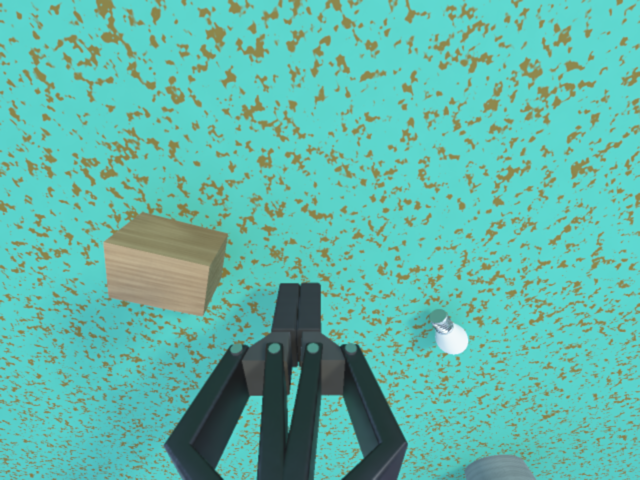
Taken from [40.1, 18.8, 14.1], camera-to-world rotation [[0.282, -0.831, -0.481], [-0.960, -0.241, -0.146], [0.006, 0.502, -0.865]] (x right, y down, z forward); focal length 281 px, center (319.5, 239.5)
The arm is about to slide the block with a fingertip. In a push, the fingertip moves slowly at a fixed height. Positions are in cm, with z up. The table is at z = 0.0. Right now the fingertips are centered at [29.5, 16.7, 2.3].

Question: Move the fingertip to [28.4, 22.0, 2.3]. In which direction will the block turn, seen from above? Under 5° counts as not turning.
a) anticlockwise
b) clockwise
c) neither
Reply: b

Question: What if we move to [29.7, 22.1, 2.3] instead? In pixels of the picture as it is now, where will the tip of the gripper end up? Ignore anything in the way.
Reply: [202, 276]
